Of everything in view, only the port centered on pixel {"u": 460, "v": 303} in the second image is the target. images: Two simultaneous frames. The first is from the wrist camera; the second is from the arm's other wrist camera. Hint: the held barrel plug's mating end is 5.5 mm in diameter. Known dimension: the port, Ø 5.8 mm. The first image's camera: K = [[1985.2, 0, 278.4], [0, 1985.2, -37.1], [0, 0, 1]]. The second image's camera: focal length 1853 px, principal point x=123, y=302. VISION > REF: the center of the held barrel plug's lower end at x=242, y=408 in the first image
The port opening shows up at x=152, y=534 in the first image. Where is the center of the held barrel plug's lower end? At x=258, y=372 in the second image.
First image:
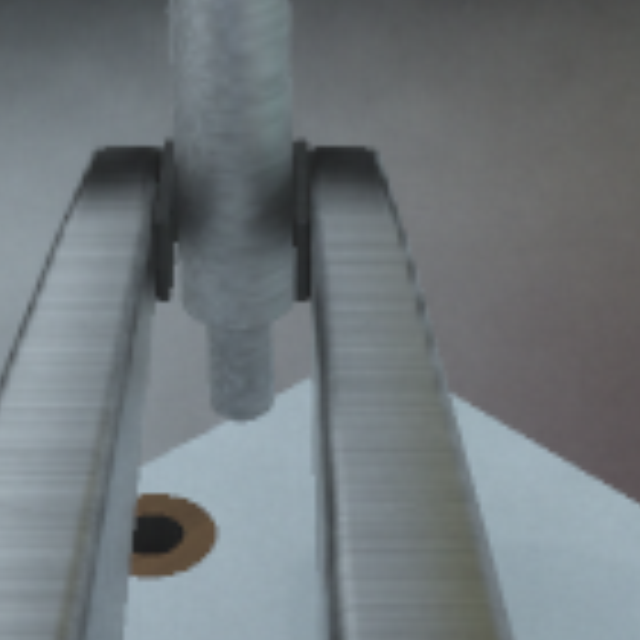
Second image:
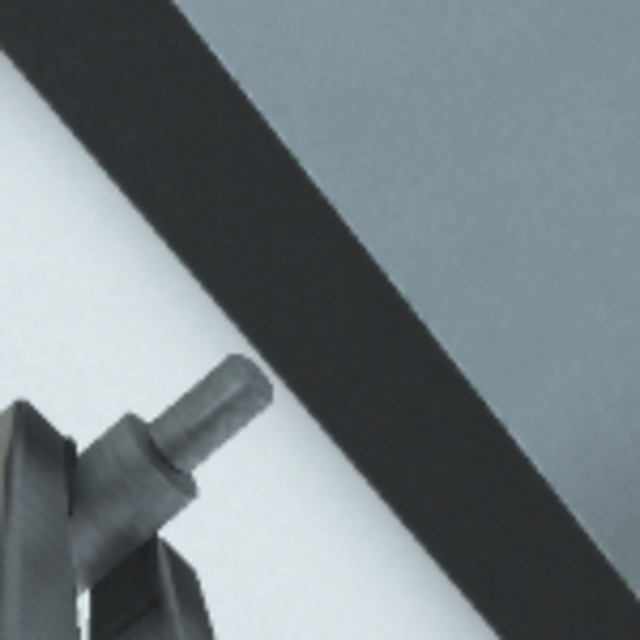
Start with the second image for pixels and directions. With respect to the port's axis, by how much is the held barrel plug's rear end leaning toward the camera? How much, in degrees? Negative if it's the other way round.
0

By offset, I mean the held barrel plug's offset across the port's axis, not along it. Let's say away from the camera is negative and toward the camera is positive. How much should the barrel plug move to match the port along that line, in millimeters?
-6.7 mm

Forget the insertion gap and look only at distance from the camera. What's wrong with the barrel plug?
Too close to the camera.
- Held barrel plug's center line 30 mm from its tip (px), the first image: x=231, y=90
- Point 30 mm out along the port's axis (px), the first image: x=143, y=243
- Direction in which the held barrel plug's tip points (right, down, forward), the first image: [0.02, 0.92, 0.38]
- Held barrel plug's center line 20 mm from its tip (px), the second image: x=85, y=520
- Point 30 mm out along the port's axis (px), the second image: x=196, y=516
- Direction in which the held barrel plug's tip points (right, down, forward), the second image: [0.74, -0.65, -0.20]
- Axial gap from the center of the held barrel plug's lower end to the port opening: 16.3 mm
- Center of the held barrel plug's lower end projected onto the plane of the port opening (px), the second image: x=409, y=249
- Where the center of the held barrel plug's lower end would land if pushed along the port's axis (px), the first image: x=243, y=564

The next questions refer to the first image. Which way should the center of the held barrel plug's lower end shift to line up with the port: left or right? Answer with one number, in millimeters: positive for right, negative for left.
-8.0

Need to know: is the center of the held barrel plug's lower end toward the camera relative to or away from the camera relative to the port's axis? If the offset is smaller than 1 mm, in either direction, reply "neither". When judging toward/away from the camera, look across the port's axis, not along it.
Toward

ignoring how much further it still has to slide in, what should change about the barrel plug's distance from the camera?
make it farther
